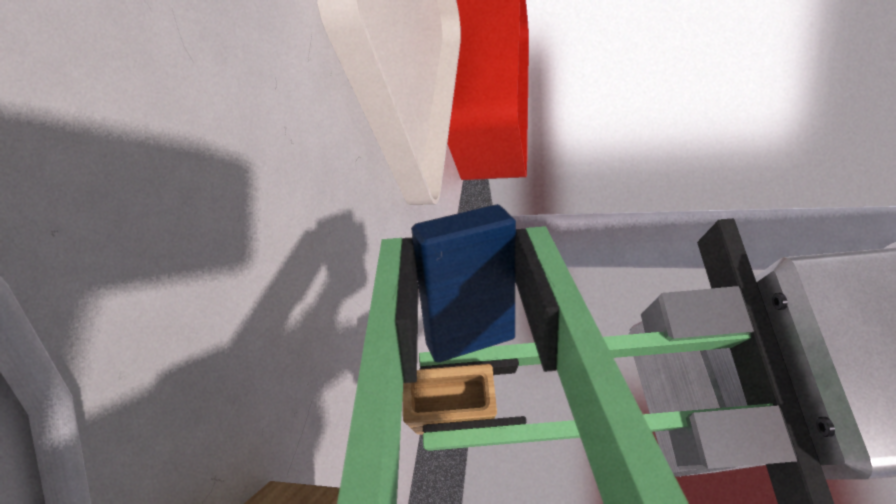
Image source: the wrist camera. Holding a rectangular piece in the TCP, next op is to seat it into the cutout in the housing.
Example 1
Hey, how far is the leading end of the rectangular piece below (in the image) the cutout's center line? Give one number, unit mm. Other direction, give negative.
-7.4

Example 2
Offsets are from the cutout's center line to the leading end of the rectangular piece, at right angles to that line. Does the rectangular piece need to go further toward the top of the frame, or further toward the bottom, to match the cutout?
Further toward the bottom

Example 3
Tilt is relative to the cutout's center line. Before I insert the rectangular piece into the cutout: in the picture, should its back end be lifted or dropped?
Dropped

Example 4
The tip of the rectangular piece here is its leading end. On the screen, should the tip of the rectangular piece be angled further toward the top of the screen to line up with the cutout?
Yes

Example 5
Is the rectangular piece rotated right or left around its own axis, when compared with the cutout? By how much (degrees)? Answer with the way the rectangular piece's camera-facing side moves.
right, 17°

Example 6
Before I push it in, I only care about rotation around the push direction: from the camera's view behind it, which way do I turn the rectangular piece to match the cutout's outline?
Clockwise

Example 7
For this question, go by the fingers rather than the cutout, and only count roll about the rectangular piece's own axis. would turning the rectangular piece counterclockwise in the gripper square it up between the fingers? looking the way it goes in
no

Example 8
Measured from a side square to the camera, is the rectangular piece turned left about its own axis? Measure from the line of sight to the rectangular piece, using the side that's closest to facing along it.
no

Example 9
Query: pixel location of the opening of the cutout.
(448, 392)

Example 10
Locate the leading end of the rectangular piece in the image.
(470, 341)

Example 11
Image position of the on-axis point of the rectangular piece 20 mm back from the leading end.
(466, 272)

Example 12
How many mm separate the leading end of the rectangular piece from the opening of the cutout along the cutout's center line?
Hard to tell from nearly end-on: probably 22 to 37 mm. A look from the side would settle it.

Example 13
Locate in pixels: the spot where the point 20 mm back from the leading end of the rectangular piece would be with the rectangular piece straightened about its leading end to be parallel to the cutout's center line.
(471, 316)

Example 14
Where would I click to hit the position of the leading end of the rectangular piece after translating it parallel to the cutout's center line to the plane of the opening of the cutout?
(469, 366)
